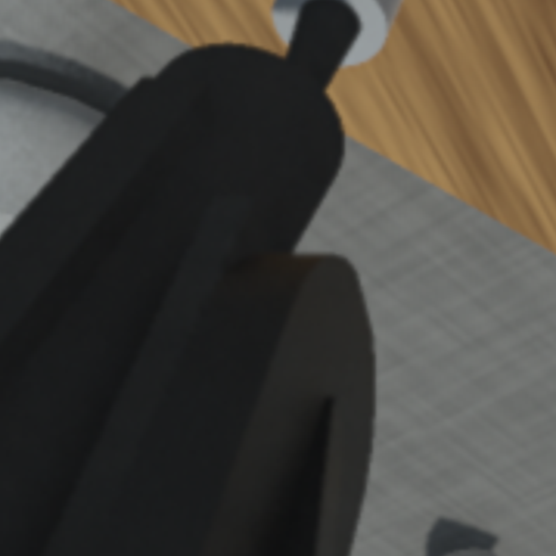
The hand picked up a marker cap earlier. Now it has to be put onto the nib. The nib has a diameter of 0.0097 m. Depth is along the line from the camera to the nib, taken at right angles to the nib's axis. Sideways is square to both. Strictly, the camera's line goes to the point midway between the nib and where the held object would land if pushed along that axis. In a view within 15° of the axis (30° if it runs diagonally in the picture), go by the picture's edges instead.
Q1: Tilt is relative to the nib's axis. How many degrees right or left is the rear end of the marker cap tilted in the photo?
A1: 6.1° left.

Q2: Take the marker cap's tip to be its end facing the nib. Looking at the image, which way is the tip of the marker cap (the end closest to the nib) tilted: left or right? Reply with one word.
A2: right

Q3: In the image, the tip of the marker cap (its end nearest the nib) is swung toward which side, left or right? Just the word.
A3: right

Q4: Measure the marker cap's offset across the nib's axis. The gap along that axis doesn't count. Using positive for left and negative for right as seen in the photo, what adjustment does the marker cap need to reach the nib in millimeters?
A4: -2 mm

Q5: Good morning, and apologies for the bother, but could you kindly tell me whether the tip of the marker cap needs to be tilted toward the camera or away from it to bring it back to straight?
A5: Toward
